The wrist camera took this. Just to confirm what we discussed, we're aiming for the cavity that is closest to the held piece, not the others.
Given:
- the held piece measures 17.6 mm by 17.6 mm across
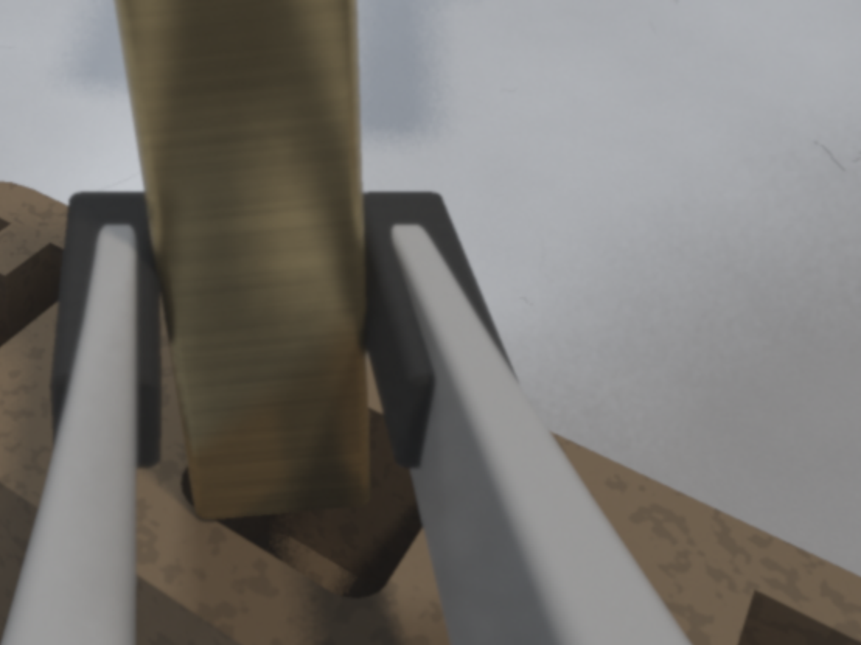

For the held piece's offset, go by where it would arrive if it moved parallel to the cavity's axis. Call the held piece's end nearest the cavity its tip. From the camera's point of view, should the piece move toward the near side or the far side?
Toward the near side.

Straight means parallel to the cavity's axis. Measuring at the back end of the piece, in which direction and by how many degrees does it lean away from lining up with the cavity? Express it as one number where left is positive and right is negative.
+7.0°

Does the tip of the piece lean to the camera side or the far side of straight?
It leans to the far side, by 2.9°.

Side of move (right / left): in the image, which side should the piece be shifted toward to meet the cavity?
Right
